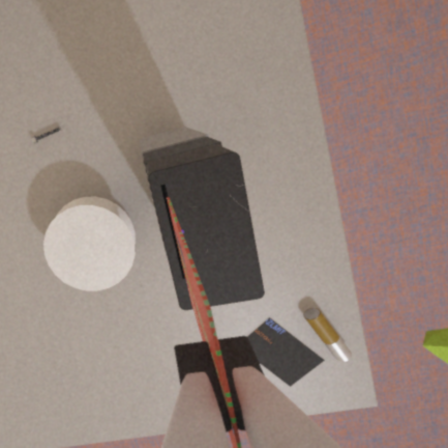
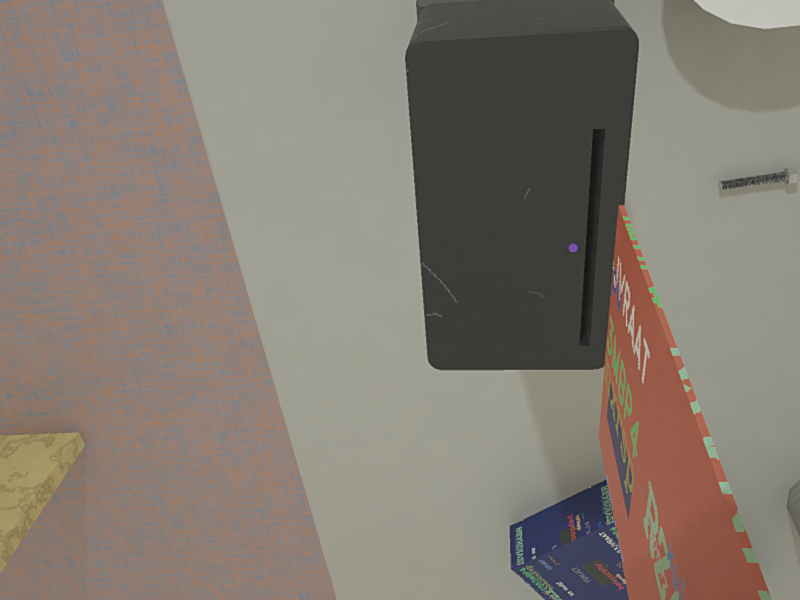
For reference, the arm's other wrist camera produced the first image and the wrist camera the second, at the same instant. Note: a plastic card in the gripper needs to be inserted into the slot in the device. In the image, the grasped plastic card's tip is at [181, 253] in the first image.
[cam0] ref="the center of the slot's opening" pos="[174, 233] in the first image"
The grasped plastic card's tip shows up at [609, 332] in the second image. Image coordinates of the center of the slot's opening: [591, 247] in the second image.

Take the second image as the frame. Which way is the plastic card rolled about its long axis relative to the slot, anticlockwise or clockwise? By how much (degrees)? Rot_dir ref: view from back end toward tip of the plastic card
0°

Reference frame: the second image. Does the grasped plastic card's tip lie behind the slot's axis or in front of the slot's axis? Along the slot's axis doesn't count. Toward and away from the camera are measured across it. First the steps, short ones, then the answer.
The second image: tip at [609, 332], slot at [591, 247]
The first image: tip at [181, 253], slot at [174, 233]
Let g be the gap along the axis, d the offset away from the second image's camera, and s the offset to the right in the second image
s ≈ -0.6 mm
In the second image it looks 17.0 mm out along the axis: 0.48 g + 0.88 d = 17.0
In the first image it looks 9.6 mm out along the axis: 0.36 g - 0.91 d + 0.19 s = 9.6
Solving: g = 31.9 mm, d = 1.9 mm
Answer: behind

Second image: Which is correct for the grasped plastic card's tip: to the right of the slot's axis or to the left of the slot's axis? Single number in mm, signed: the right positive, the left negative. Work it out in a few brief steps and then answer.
Tip at [609, 332], slot at [591, 247]
Gap along the axis ≈ 31.7 mm
Pushed straight in, it lands at [590, 254]
Its miss has a component of 2.7 px to the left
Scale that way ≈ 4.48 px/mm
Offset = 2.7 / 4.48 = 0.6 mm
Answer: -0.6
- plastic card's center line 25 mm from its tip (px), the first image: [189, 280]
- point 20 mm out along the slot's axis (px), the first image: [178, 247]
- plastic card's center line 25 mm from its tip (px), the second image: [630, 416]
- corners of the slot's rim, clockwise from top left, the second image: [592, 129], [605, 128], [589, 345], [579, 345]
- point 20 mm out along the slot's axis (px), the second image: [602, 292]
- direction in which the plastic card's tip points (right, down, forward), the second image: [0.09, -0.54, 0.83]
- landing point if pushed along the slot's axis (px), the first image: [173, 229]
